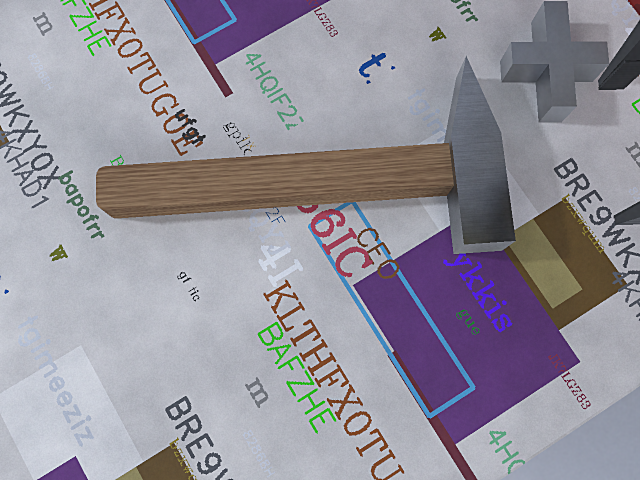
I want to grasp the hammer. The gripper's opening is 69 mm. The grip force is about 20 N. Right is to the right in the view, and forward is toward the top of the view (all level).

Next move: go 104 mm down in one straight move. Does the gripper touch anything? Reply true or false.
true
